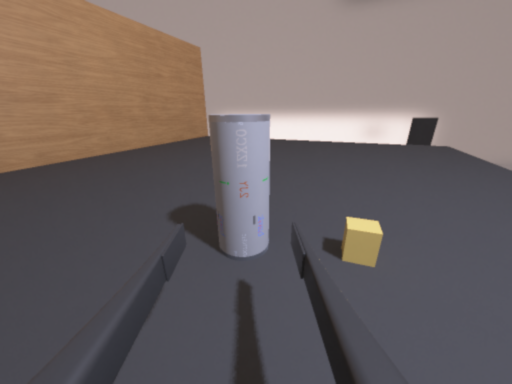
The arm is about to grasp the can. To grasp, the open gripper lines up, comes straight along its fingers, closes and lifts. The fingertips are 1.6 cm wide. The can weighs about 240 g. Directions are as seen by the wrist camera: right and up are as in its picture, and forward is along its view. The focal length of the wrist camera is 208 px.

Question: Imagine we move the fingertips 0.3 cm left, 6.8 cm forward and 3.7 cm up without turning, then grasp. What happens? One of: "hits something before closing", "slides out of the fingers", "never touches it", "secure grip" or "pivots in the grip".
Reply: secure grip

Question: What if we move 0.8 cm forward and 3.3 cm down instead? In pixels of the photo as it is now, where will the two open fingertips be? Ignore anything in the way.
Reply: [189, 282] and [289, 280]

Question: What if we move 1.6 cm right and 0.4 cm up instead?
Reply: [210, 227] and [316, 225]
